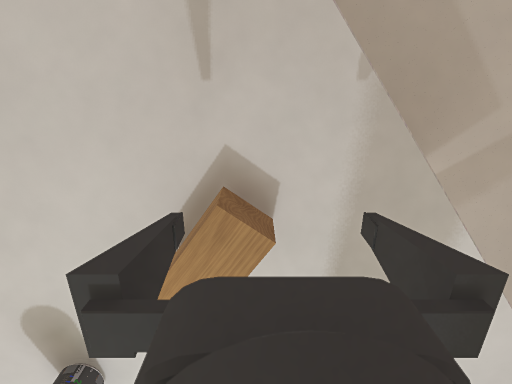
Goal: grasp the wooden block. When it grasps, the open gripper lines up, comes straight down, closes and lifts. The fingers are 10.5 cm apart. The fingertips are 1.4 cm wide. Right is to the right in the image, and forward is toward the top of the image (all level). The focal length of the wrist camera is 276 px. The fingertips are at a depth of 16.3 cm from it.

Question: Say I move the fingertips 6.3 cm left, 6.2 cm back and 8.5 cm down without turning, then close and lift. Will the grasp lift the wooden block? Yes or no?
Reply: No
